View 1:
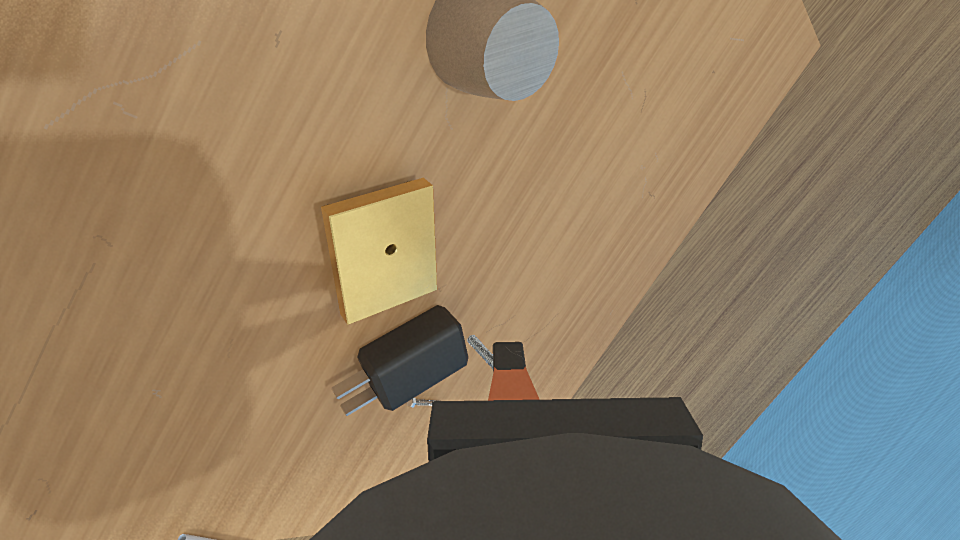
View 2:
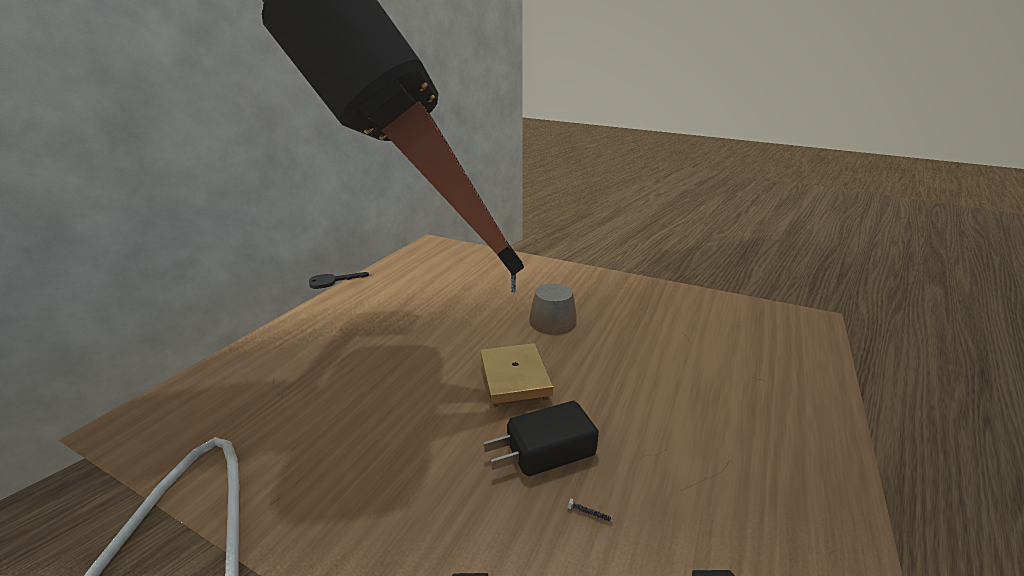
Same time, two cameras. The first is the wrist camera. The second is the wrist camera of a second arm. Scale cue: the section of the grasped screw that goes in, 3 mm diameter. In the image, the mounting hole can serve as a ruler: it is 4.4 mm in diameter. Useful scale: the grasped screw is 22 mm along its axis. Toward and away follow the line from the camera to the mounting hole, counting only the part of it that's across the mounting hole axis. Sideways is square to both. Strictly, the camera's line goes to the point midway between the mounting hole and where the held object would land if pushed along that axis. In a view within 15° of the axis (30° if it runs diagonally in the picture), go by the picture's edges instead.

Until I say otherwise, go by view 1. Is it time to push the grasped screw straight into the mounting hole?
Yes. It's lined up and straight, so guide it straight in.
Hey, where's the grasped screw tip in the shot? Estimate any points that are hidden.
x=470, y=338
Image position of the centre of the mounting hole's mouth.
x=391, y=250
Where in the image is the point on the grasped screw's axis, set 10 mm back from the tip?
x=489, y=358
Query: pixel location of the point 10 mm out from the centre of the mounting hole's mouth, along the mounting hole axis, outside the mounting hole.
x=403, y=263
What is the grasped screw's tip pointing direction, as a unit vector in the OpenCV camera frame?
[-0.55, -0.51, 0.66]
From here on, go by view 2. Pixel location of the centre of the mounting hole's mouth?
x=515, y=363
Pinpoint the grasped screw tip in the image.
x=513, y=291
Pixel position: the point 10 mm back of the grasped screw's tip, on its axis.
x=513, y=277
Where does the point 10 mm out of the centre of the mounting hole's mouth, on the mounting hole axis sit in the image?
x=515, y=351
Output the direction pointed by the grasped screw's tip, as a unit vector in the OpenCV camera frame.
[0.01, 0.88, 0.47]
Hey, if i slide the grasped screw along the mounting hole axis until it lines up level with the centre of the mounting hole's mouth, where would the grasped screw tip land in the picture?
x=514, y=363
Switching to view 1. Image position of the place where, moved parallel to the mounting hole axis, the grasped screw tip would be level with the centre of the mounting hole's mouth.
x=389, y=250
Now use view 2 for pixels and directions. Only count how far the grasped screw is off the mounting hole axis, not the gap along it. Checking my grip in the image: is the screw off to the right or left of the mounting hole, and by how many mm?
Left, 0.6 mm
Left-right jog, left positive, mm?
-0.6 mm
